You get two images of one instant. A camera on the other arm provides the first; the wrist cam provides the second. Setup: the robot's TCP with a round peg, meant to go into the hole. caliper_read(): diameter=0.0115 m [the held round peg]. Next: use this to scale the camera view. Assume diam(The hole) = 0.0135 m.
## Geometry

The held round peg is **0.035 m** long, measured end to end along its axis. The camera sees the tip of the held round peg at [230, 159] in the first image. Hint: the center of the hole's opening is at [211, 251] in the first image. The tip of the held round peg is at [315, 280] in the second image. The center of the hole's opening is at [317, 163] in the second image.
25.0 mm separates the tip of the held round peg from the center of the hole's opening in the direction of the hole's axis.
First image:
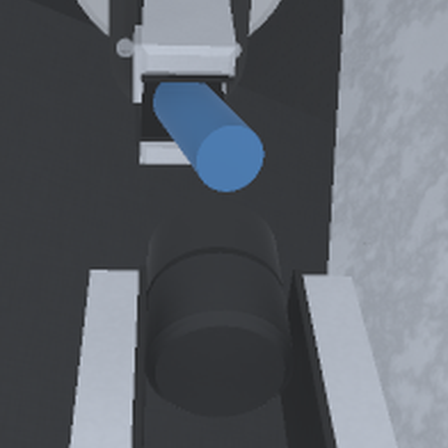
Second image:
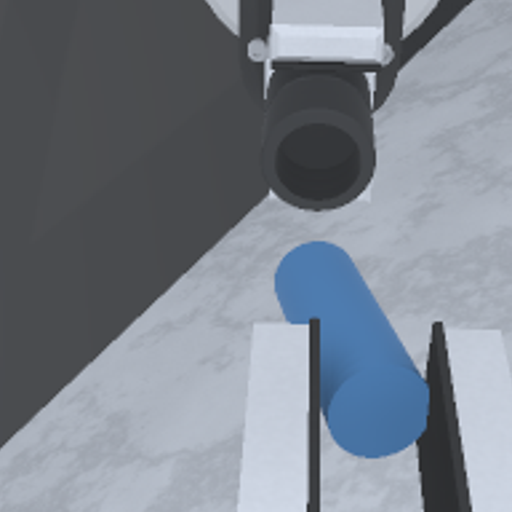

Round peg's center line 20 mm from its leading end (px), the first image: [199, 122]
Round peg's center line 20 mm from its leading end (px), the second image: [348, 348]
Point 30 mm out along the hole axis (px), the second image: [317, 278]
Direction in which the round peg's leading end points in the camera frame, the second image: [-0.18, -0.44, 0.88]
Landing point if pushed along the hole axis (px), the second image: [316, 185]
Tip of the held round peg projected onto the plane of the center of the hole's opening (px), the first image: [240, 251]

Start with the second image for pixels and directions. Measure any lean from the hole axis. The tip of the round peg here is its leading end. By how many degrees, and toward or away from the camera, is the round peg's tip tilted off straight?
12.1 degrees, away from the camera.

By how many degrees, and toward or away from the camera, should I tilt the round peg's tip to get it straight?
12.1 degrees, toward the camera.

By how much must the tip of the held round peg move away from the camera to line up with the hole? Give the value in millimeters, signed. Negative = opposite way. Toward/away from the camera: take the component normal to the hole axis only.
-4.0

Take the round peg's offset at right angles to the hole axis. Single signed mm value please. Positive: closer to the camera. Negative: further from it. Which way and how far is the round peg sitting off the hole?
-4.0

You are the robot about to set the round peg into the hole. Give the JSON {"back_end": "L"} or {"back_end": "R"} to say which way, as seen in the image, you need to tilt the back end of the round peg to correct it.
{"back_end": "L"}
